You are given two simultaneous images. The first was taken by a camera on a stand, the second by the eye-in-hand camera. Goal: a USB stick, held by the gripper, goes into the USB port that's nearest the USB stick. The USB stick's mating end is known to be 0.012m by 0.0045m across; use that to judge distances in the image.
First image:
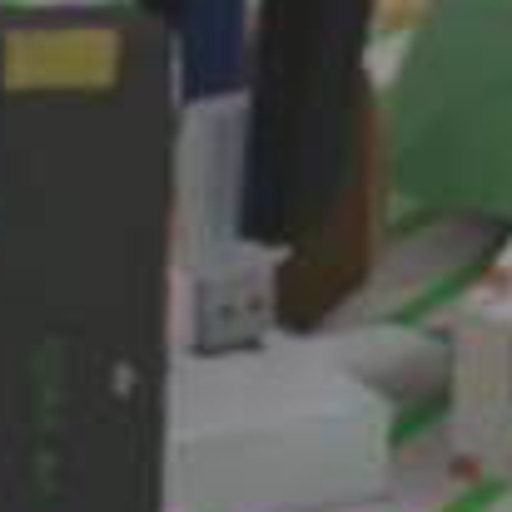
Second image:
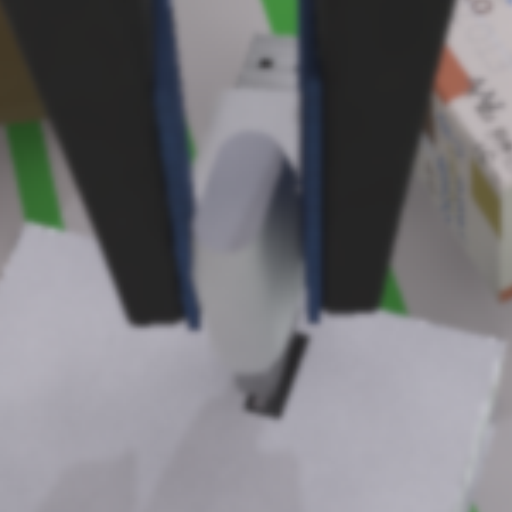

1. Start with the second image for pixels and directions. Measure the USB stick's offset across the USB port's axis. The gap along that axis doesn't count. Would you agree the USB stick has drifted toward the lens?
No

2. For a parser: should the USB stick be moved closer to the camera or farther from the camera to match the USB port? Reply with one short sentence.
It should be moved closer to the camera.

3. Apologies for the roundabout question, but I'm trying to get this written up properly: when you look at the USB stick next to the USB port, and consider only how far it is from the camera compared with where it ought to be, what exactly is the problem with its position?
It's too far from the camera

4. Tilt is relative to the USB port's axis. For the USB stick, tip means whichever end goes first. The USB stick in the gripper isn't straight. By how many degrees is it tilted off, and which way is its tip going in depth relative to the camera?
4.9°, tip away from the camera

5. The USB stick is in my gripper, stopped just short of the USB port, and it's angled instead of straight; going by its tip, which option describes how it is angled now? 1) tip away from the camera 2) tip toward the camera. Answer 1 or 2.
1

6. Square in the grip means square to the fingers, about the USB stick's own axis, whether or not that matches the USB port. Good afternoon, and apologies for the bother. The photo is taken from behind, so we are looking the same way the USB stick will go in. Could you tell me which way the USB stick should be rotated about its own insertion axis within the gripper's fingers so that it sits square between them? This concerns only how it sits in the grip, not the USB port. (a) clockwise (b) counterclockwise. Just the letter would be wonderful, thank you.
b

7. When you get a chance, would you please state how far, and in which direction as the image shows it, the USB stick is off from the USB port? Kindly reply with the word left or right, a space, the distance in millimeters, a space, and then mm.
left 0.8 mm

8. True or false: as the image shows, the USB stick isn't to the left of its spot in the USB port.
False

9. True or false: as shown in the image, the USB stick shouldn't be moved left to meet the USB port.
True

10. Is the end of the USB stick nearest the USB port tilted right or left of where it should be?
right

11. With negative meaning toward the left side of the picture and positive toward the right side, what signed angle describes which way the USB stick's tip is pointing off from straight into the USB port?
+3.4°

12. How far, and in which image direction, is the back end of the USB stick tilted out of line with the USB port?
3.4° to the left
